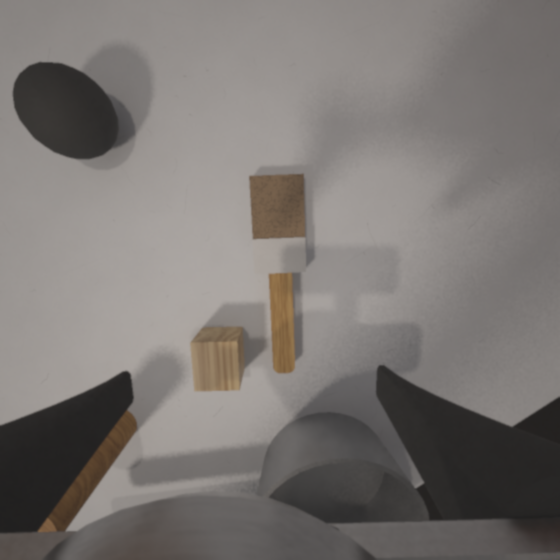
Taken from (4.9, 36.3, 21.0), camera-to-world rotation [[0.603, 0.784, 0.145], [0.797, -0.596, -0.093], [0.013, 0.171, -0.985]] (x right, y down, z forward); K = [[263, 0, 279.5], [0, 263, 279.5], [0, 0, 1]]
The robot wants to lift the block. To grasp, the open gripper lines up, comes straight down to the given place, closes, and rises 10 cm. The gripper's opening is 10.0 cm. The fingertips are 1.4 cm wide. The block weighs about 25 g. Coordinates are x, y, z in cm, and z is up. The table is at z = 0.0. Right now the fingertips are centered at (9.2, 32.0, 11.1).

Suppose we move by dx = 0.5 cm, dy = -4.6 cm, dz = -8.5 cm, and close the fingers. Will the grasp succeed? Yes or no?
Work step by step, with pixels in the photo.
Open fingertips: (152, 360) and (286, 357)
Their height above the table: 2.6 cm
Way in: clear.
The fingers overlap it by 0.6 cm from their tips.
Width at the pads: 3.3 cm
Once gripped, the pads press on it head-on.
Weight: about 25 g
Center of mass: (219, 357), 0.3 cm horizontally from the middle of where it's gripped
The pads can hold that.
Answer: Yes
